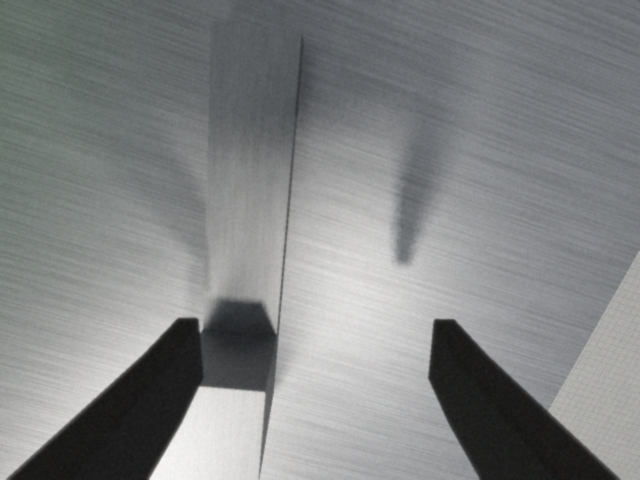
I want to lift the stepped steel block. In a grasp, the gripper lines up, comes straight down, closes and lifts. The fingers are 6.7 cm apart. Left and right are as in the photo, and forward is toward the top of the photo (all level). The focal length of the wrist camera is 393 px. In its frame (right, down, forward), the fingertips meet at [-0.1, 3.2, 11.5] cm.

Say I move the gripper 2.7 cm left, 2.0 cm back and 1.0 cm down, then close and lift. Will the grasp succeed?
Yes.
